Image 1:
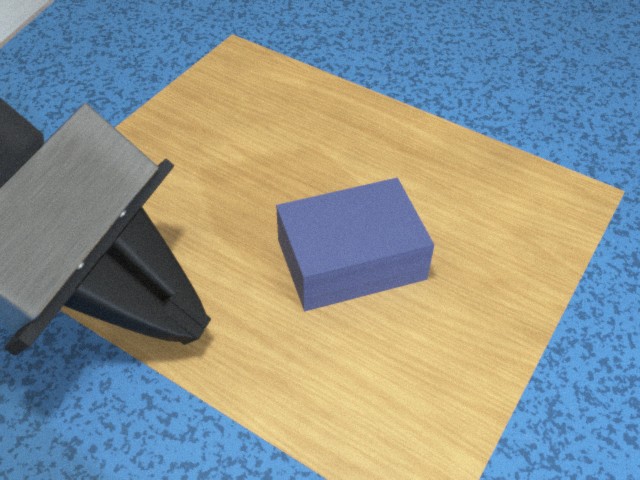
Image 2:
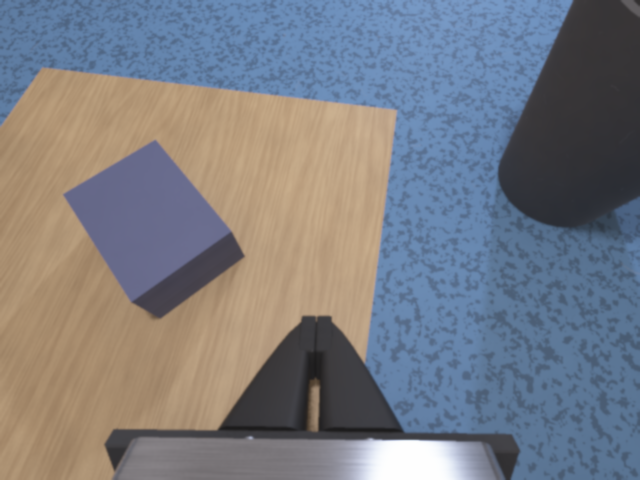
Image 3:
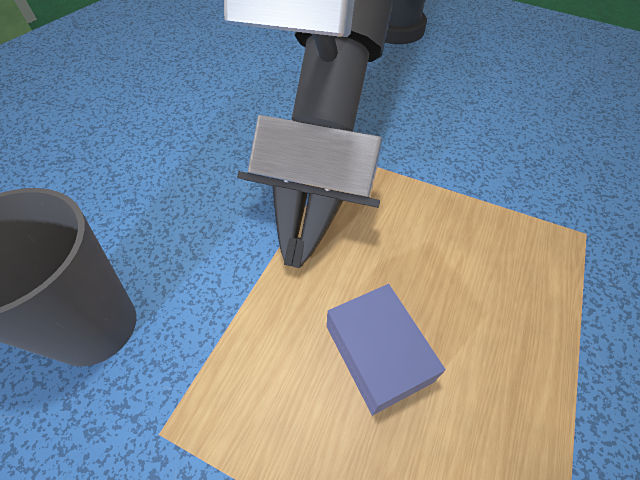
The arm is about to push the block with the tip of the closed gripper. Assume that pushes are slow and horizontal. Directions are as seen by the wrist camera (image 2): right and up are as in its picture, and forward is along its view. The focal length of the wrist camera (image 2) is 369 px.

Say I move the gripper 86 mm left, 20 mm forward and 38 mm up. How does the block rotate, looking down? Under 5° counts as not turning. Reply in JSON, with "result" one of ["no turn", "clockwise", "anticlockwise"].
{"result": "clockwise"}
